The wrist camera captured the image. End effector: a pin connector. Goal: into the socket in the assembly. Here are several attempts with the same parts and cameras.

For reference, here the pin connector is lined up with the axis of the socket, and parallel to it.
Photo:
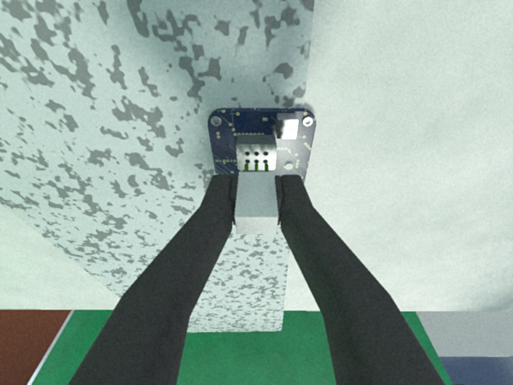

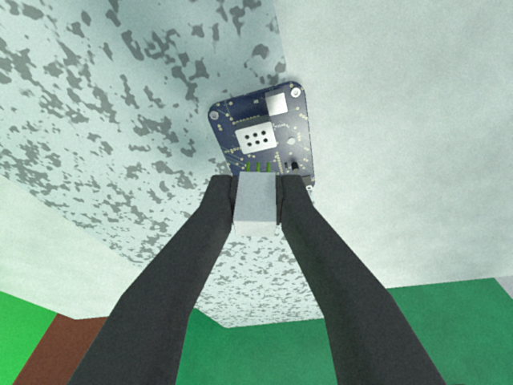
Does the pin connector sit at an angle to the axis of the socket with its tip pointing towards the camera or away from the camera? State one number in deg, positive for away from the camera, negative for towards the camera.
-5
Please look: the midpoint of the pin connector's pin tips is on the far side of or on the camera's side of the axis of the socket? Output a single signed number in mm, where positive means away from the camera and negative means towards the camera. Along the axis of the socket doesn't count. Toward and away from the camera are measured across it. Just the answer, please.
1.8
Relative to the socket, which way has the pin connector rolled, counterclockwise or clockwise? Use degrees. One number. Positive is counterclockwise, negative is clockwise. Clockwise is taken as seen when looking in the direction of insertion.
-15
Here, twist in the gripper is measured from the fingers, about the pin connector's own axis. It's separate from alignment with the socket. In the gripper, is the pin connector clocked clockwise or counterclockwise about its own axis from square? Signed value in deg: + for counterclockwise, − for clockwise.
0
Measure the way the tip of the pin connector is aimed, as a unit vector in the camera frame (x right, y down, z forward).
[0.04, -0.74, 0.67]
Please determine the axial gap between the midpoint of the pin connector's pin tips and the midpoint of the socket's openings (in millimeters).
26.3 mm
